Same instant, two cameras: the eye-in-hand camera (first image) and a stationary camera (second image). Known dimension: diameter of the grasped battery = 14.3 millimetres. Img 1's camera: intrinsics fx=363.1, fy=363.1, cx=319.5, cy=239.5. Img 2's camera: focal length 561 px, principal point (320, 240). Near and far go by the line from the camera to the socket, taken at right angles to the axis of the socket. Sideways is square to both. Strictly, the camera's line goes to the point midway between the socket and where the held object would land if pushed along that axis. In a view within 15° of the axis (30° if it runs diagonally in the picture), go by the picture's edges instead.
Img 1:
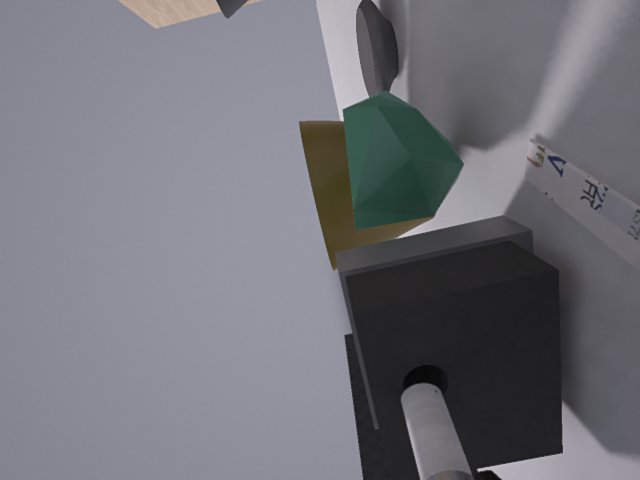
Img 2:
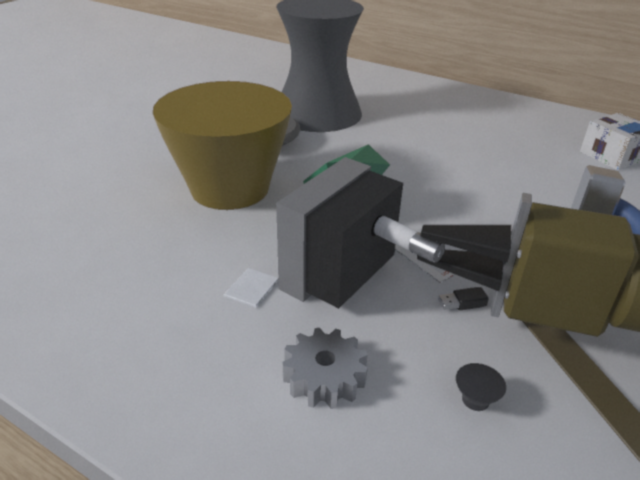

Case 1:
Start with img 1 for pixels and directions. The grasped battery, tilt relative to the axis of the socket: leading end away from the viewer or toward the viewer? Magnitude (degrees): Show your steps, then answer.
If it were straight, the grasped battery would be seen about 44° from end-on
It's seen about 51° from end-on
Its tail end leans 51 - 44 = 7° away from the viewer, so its leading end points toward the viewer
So: Toward, 7°

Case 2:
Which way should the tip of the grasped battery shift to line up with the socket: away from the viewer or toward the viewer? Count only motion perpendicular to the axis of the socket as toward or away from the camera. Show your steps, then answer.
Img 1: leading end at (421, 397), socket at (425, 384)
Img 2: leading end at (380, 225), socket at (377, 225)
Let g be the gap along the axis, d the offset away from img 1's camera, and s the offset to the right in img 1
s ≈ -3.2 mm
In img 1 it looks 3.4 mm out along the axis: 0.68 g + 0.73 d + 0.01 s = 3.4
In img 2 it looks 1.9 mm out along the axis: 0.92 g - 0.26 d + 0.29 s = 1.9
Solving: g = 3.5 mm, d = 1.5 mm
So: Toward
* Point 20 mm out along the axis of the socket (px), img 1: (444, 429)
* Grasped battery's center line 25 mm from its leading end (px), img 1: (443, 467)
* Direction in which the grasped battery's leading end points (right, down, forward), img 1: [-0.01, -0.44, 0.90]
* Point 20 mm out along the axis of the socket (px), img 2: (401, 235)
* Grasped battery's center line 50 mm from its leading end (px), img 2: (439, 253)
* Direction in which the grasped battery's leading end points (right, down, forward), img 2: [-0.73, -0.39, 0.57]
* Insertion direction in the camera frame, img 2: [-0.81, -0.36, 0.46]
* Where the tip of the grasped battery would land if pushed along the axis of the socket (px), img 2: (376, 223)
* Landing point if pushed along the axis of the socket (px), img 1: (418, 390)

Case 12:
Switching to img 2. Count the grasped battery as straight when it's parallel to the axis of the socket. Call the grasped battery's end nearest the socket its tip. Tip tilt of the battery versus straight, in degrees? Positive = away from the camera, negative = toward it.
+7°

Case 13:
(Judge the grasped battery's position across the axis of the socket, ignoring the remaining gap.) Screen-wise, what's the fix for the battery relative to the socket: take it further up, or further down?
Take it further down on the screen.

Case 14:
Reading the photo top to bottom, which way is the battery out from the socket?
Toward the top
